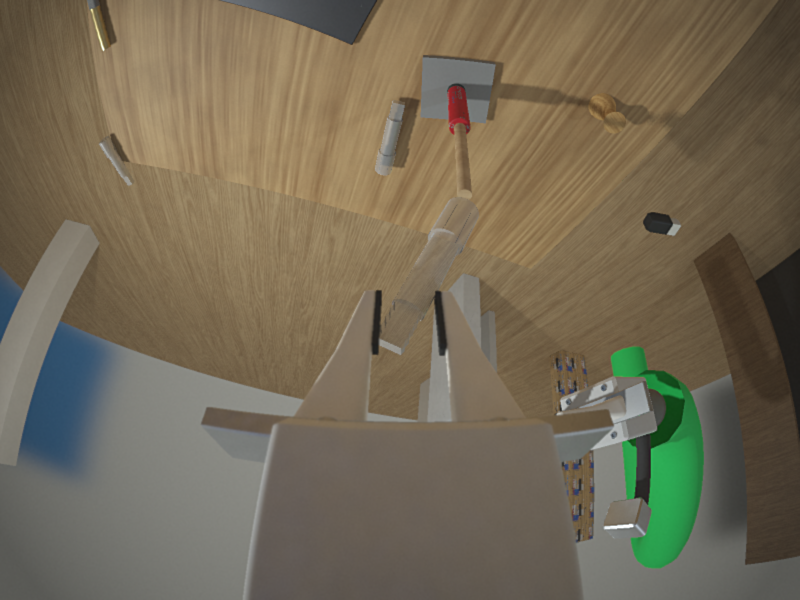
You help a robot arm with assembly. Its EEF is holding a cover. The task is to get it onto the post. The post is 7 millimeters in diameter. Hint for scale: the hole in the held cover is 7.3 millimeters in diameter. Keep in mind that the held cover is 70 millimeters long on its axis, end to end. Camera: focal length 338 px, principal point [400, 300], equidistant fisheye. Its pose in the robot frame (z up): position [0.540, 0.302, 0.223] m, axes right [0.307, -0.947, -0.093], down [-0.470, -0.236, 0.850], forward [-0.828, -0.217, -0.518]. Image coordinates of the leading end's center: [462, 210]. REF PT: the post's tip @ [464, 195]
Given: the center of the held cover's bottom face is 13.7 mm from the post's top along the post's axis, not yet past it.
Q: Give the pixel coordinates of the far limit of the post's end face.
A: [464, 200]
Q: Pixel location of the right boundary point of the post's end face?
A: [472, 195]
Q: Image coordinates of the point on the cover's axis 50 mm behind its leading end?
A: [414, 298]
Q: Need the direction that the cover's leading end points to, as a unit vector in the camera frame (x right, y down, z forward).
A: [0.44, -0.76, 0.47]
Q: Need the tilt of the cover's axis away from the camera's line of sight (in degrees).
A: 43 degrees
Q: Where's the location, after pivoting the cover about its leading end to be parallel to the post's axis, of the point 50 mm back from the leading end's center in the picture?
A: [465, 310]
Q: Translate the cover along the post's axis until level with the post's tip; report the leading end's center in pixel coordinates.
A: [461, 190]
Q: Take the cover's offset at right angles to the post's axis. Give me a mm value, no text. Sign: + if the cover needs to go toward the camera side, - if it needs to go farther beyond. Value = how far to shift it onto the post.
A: -3.0
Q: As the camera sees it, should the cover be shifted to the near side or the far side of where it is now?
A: the far side
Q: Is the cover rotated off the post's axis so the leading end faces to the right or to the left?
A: Right
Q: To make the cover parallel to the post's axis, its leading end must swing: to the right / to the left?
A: Left
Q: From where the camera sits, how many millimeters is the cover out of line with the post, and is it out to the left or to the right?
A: 1.1 mm, to the left
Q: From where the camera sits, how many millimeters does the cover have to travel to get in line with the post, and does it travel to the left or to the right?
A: 1.1 mm, to the right
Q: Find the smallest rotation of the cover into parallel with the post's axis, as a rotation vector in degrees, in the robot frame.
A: [20, 6, 0]
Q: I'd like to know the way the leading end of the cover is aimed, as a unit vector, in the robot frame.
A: [0.10, -0.34, -0.93]
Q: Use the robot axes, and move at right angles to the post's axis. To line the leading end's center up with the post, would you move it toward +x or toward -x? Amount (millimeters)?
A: -x, 2.1 mm
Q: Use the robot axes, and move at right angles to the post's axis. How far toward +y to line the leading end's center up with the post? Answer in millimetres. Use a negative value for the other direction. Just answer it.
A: -2.4
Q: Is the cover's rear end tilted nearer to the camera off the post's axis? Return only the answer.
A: Yes
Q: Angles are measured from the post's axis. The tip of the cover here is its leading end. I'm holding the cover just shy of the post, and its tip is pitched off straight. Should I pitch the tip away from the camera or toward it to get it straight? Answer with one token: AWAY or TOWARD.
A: TOWARD
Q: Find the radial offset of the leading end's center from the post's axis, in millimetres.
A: 3.2 mm
